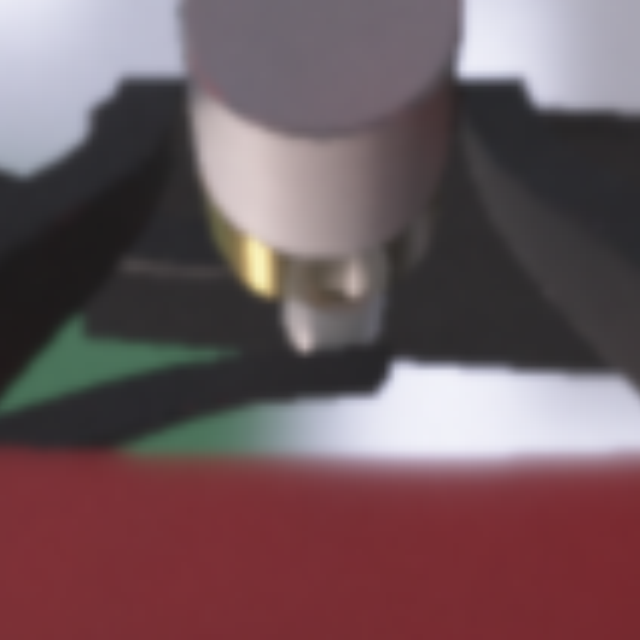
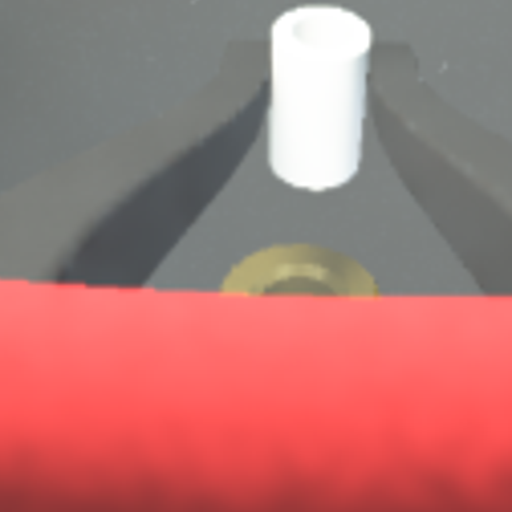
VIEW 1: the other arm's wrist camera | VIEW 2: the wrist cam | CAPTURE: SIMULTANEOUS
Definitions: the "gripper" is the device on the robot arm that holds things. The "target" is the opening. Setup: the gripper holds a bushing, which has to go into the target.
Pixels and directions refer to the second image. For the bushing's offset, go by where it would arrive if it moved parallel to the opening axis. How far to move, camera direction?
2 mm toward the camera.
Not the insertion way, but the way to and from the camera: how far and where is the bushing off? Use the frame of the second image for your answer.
2 mm too far from the camera
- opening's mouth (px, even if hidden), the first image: (323, 199)
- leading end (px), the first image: (337, 268)
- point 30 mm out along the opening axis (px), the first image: (324, 294)
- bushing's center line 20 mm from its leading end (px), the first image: (332, 316)
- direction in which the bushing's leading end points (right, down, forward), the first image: [0.02, -0.48, -0.88]
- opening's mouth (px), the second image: (299, 297)
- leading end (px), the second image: (314, 159)
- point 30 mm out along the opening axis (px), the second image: (301, 140)
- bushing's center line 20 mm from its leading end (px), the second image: (321, 37)
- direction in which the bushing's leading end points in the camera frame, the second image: [-0.05, 0.85, 0.52]
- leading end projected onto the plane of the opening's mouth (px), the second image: (311, 290)
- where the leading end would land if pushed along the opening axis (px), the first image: (338, 184)
